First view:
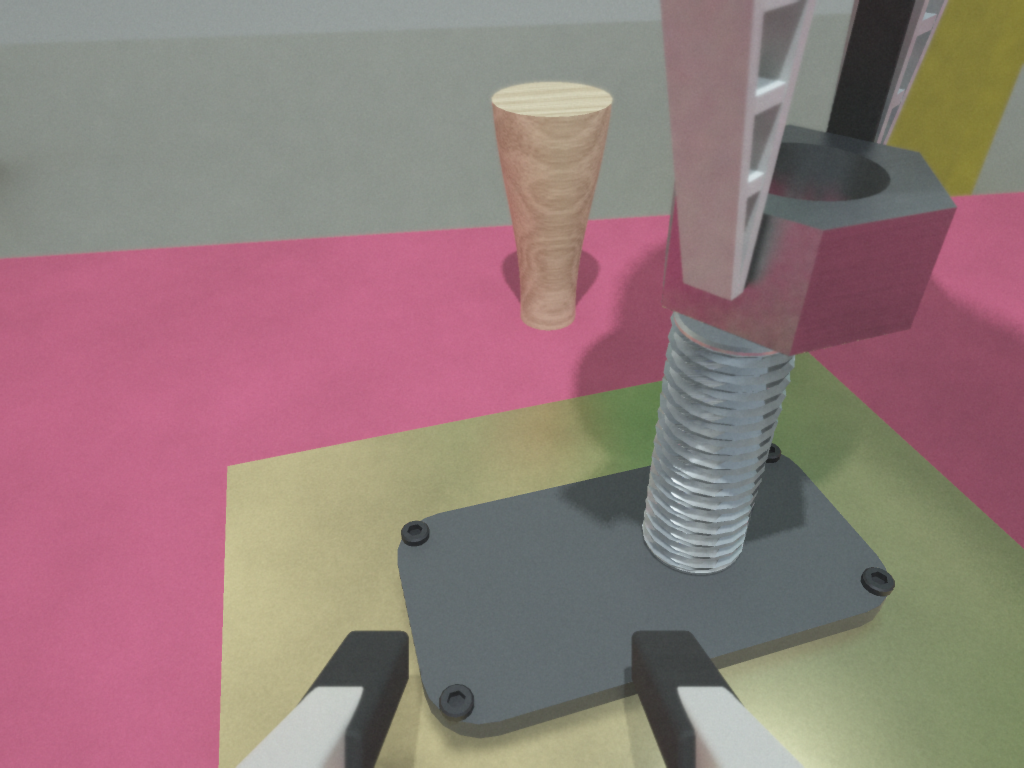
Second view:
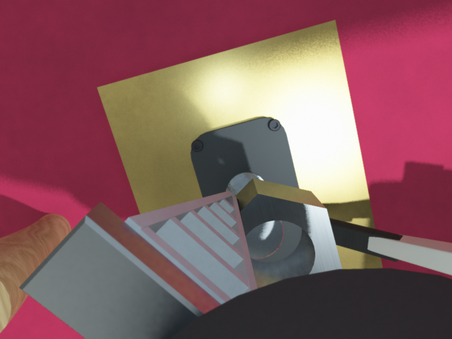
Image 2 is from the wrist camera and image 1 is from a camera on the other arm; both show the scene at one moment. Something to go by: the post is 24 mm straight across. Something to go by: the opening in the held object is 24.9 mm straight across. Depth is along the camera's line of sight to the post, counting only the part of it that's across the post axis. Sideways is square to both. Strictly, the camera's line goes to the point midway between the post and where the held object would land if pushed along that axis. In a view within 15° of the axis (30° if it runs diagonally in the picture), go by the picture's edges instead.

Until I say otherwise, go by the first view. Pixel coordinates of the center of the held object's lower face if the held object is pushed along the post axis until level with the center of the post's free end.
(766, 326)

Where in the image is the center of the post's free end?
(737, 314)

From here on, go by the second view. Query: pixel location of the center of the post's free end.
(256, 233)

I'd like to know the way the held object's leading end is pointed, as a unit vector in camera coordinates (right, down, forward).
[-0.01, -0.22, 0.98]

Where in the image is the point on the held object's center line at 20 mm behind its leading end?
(276, 256)

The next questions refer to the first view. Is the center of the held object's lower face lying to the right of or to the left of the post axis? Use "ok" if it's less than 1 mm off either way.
right

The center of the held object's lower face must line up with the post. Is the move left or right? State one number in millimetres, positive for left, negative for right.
5

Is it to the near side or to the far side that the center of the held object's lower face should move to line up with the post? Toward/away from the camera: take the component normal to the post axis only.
far side

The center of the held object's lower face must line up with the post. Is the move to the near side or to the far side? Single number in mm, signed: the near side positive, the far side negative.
-2

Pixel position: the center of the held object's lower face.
(776, 285)

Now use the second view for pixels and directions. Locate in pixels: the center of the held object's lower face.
(269, 232)

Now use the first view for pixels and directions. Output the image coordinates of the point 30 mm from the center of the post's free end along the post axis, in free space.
(771, 152)

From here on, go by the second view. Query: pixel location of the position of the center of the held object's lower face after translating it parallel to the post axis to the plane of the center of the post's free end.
(266, 224)

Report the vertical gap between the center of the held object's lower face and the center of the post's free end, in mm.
8 mm

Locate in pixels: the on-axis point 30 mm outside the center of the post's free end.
(264, 270)

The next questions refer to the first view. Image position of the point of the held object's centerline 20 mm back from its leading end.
(803, 171)

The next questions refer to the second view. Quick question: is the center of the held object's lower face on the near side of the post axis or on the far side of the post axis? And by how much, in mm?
near side, 3 mm

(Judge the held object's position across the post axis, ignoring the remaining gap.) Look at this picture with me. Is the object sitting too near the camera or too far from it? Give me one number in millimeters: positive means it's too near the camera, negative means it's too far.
+3 mm
